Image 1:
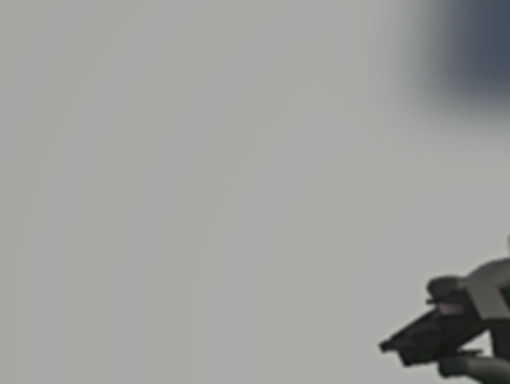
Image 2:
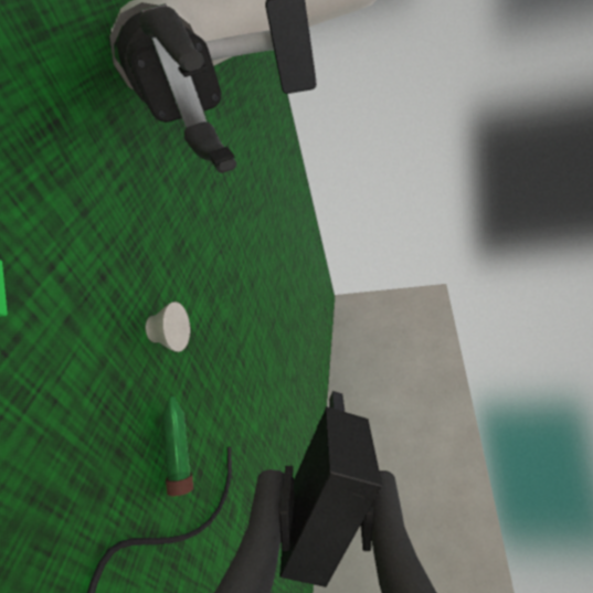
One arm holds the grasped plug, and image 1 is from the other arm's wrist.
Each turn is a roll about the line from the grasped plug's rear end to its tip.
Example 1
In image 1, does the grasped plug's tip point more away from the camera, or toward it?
toward
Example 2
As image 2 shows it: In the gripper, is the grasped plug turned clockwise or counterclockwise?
clockwise
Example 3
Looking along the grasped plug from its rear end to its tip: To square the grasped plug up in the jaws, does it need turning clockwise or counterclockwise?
counterclockwise
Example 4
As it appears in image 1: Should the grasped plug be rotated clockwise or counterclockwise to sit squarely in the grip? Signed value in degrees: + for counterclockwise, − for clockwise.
-20.5
